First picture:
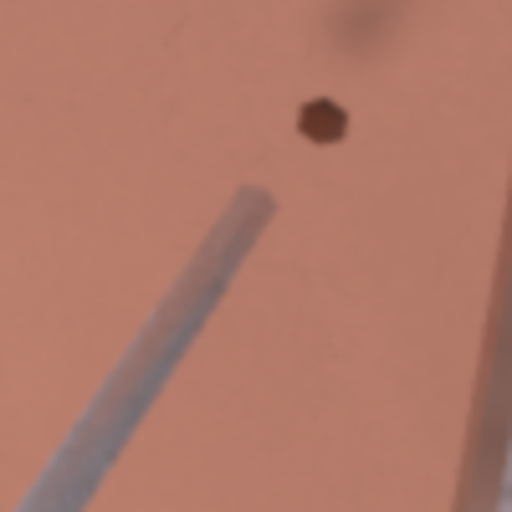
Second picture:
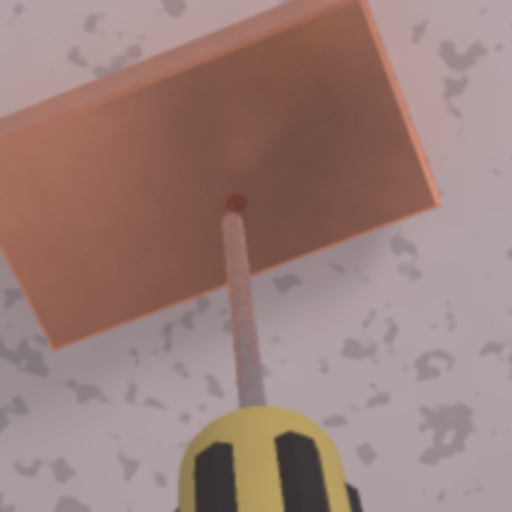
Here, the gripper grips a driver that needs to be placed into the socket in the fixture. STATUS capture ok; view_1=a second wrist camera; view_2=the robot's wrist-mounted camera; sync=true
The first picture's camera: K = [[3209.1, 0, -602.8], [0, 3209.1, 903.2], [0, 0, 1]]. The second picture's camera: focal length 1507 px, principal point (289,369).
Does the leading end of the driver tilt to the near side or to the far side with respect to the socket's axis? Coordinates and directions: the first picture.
Far side
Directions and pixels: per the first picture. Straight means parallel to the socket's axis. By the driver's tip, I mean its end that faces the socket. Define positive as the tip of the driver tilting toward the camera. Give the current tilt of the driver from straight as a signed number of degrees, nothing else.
-3.8
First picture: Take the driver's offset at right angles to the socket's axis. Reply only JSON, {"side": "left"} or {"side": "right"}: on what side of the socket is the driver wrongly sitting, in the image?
{"side": "left"}
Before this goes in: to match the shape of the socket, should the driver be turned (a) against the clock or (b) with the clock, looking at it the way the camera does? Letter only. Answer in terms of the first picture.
a
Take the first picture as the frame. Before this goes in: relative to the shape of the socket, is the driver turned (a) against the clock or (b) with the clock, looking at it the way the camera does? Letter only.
b
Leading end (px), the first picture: (254,204)
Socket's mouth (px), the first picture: (322,121)
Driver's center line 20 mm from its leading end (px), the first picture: (153,355)
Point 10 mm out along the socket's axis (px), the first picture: (276,199)
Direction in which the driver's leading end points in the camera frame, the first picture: [0.47, -0.59, 0.66]
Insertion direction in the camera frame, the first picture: [0.47, -0.64, 0.61]
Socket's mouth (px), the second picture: (236,203)
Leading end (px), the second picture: (232,220)
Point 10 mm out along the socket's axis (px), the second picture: (234,224)
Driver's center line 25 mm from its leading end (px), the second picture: (238,277)
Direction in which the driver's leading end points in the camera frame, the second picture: [-0.07, -0.40, 0.91]
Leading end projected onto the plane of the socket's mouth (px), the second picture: (234,197)
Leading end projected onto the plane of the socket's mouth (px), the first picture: (306,117)
